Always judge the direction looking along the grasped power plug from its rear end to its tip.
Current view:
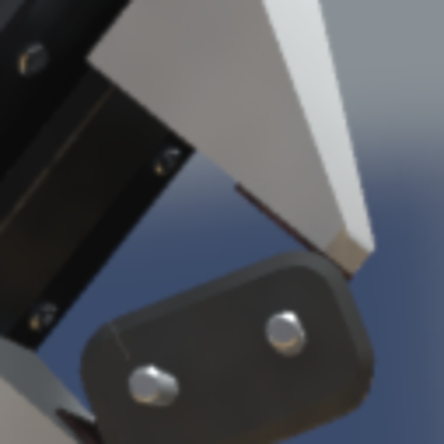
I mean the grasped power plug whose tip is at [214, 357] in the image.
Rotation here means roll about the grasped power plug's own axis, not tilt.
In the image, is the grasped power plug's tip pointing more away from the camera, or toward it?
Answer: Toward

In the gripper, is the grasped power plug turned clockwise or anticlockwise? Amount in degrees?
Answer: Anticlockwise, 29 degrees

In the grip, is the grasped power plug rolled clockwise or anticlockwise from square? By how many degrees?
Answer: Anticlockwise, 29 degrees
